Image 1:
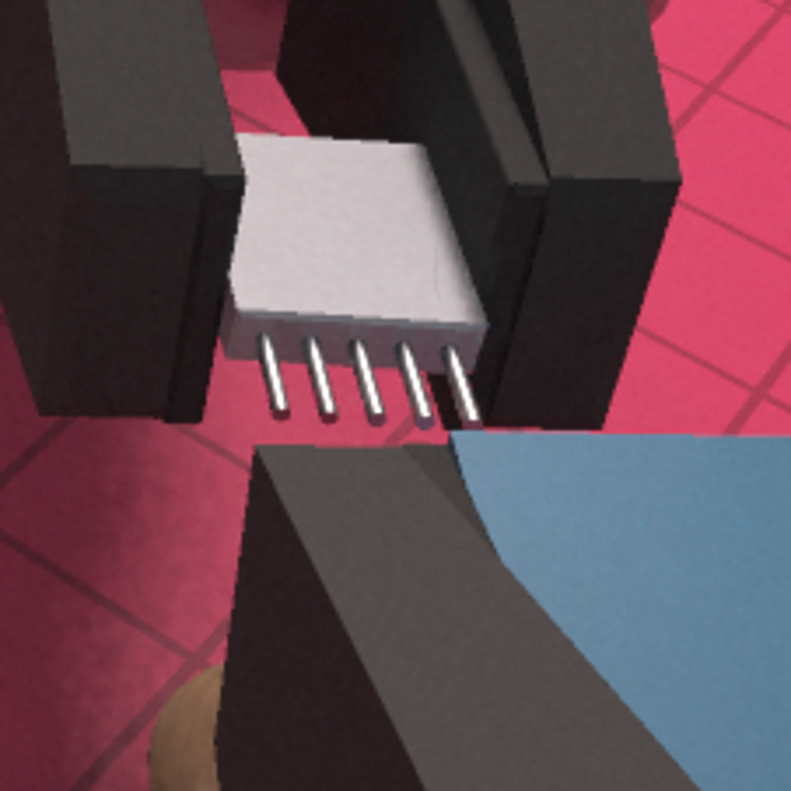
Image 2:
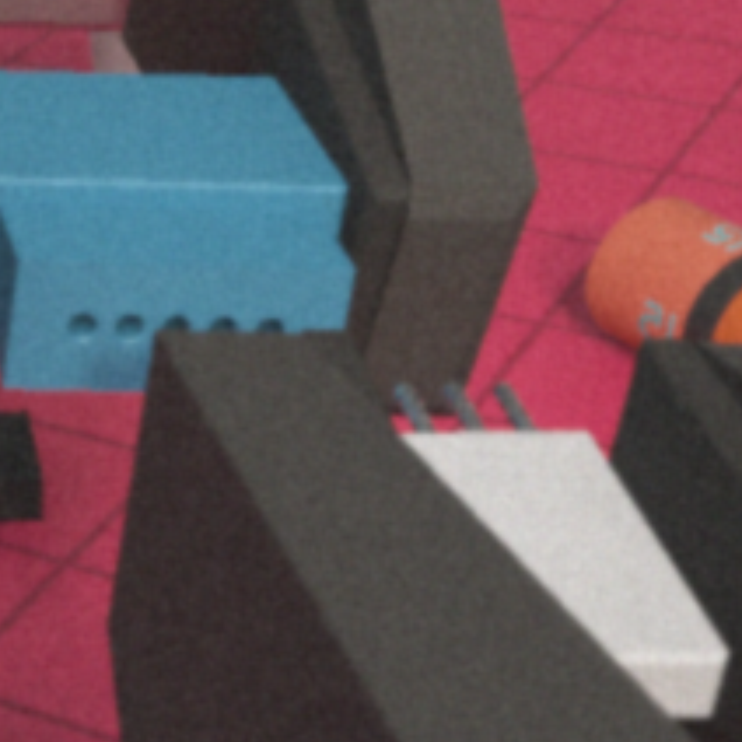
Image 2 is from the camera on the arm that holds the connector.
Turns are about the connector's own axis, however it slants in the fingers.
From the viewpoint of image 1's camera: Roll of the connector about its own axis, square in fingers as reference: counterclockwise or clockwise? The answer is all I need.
clockwise
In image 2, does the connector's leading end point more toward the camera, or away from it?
away
